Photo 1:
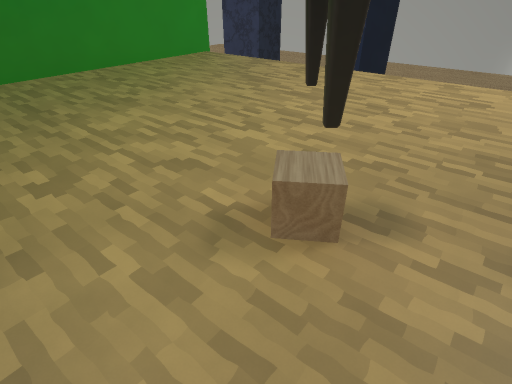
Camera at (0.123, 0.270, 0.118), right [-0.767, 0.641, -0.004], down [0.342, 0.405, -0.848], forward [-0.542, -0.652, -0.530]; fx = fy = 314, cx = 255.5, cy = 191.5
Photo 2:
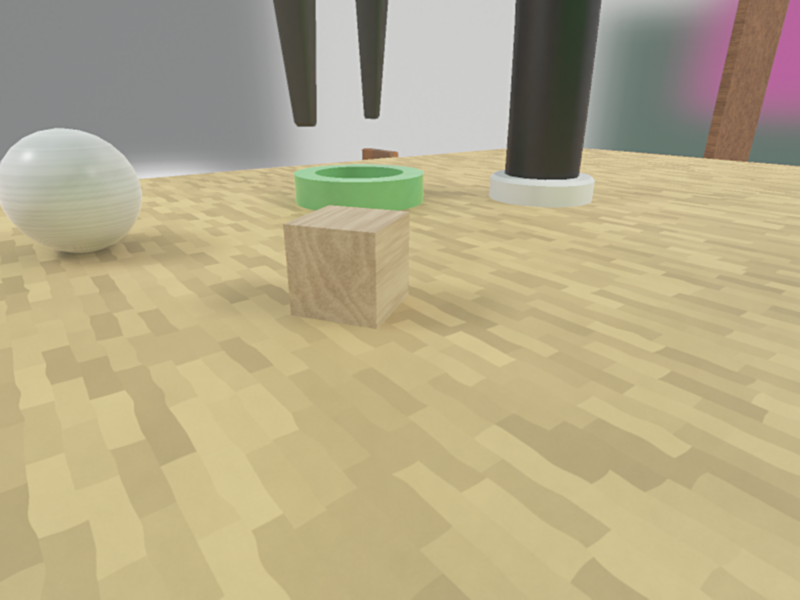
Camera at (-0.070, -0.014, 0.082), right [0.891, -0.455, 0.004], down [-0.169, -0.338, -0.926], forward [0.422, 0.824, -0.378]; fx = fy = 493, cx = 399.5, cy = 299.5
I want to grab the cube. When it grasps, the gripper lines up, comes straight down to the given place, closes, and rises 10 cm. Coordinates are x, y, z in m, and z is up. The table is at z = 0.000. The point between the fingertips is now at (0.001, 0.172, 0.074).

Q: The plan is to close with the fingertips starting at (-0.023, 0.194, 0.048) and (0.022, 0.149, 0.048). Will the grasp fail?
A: Yes.
